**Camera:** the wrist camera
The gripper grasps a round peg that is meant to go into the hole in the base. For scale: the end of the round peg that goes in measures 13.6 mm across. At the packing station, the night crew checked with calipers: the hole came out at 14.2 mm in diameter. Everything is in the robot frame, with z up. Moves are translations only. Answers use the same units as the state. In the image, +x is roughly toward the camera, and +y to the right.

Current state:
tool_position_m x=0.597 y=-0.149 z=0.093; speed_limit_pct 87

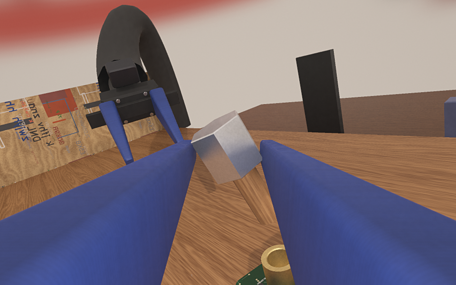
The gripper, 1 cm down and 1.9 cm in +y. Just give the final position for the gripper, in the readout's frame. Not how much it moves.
x=0.597 y=-0.130 z=0.083
